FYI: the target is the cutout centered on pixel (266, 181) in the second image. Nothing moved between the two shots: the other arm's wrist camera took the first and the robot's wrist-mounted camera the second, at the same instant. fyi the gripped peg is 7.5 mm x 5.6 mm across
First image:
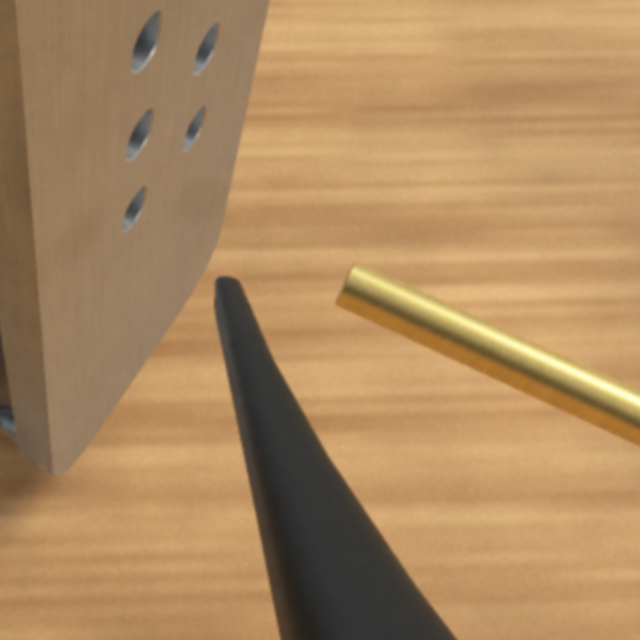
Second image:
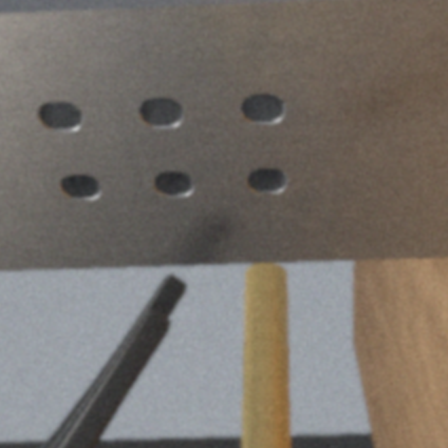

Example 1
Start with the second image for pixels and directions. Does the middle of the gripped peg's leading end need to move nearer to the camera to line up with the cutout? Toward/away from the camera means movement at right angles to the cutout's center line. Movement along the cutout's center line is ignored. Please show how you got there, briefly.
The second image: leading end at (266, 274), cutout at (266, 181)
The first image: leading end at (343, 282), cutout at (134, 209)
Let g be the gap along the axis, d the offset away from the second image's camera, and s the offset to the right in the second image
s ≈ -0.1 mm
In the second image it looks 15.5 mm out along the axis: 0.67 g + 0.74 d = 15.5
In the first image it looks 29.8 mm out along the axis: 0.97 g - 0.12 d + 0.21 s = 29.8
Solving: g = 30.0 mm, d = -6.2 mm
Answer: No
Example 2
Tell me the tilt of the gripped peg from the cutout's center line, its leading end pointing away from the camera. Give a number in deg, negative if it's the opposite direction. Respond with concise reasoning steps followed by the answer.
Leading end at (266, 274)
30 mm back along its center line: (266, 406)
If it were straight, that would be at (266, 417)
The difference has a component of 9.7 px nearer to the camera
At about 3.55 px/mm, that's 9.7 / 3.55 = 2.7 mm
Its back end leans asin(2.7 / 30) = 5° that way, so its leading end points further from the camera
Answer: 5
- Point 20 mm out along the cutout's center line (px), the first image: (258, 279)
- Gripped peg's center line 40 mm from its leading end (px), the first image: (632, 415)
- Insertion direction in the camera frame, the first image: [-0.84, -0.48, 0.26]
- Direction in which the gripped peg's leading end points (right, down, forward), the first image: [-0.88, -0.42, 0.22]
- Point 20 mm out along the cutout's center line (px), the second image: (266, 257)
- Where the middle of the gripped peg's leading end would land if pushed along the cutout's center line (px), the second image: (266, 155)
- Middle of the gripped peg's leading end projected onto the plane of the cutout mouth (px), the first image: (157, 179)
